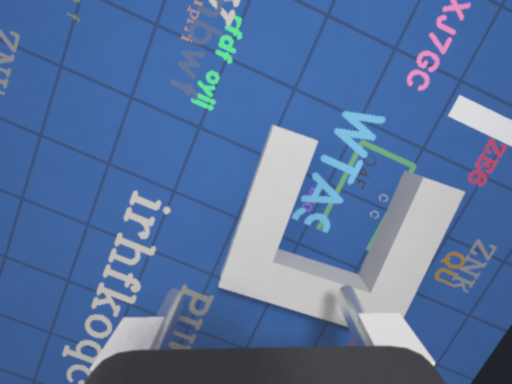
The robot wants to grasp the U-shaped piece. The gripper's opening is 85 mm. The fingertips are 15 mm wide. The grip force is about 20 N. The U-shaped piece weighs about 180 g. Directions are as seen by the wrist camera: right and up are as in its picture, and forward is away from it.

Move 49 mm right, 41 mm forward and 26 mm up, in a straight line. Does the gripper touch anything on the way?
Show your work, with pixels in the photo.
Path of the gripper's tip: (260, 298) to (333, 239)
Height above the table: 57 mm to 11 mm
After 47 mm, a finger hits the U-shaped piece at (384, 265).
Answer: Yes

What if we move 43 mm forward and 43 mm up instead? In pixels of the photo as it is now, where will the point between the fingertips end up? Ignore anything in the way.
(259, 214)

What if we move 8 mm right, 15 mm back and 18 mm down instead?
(277, 343)
